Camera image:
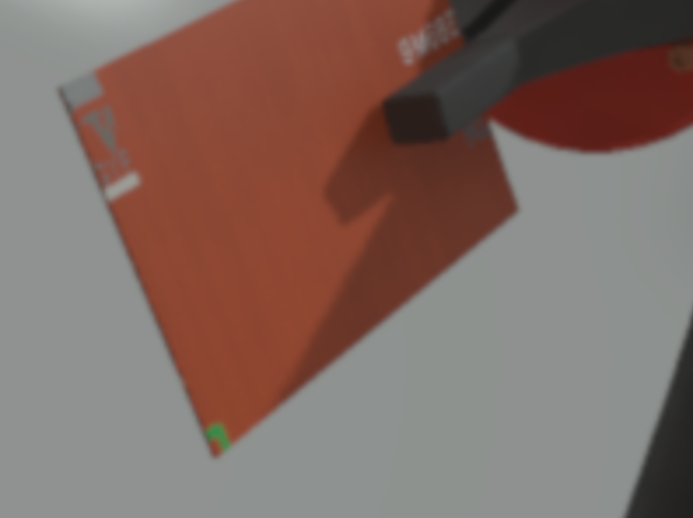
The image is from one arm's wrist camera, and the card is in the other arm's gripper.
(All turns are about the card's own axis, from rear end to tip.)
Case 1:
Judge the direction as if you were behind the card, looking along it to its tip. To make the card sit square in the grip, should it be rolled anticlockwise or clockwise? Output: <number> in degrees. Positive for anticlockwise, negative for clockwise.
7

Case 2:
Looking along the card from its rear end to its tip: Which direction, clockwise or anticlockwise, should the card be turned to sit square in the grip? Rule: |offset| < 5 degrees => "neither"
anticlockwise

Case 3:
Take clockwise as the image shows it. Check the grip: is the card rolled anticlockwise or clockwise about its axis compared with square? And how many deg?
anticlockwise, 7 degrees
